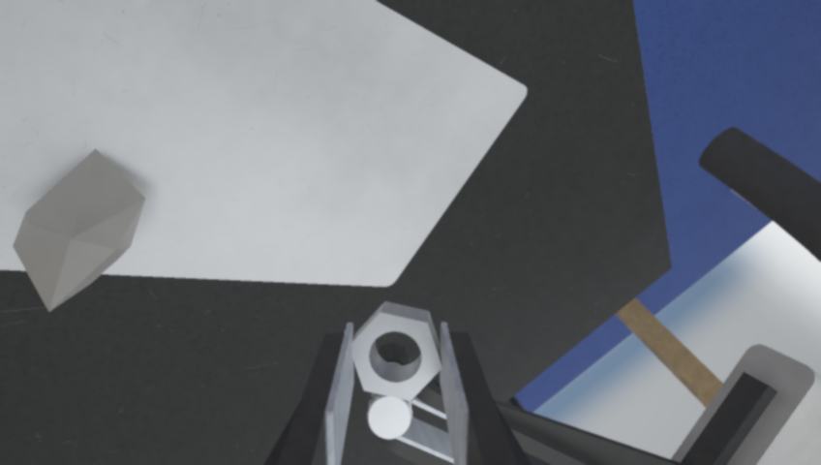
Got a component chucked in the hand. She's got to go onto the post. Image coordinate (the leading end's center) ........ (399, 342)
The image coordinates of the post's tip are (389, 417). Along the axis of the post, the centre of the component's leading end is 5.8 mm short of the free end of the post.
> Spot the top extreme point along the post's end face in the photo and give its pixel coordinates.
(389, 395)

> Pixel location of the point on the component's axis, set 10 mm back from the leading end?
(395, 356)

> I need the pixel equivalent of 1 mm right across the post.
3.8

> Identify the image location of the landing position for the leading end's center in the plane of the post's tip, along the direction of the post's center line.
(399, 338)

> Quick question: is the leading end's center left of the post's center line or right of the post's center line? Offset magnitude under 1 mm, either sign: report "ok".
right

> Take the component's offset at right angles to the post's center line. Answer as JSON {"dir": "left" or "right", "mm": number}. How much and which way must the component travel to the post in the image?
{"dir": "left", "mm": 3}

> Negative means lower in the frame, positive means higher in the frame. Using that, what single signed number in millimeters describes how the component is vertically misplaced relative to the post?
+21 mm

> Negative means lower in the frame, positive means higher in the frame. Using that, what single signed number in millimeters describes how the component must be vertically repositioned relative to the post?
-21 mm

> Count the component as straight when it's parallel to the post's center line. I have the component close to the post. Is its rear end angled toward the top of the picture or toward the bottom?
Bottom

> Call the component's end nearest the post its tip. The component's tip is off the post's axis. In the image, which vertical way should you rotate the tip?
Down

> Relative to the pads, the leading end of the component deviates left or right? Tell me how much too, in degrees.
right, 6°

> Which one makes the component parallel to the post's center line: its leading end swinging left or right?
left

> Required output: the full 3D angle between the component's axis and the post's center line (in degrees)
10°

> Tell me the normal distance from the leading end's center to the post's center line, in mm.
21 mm
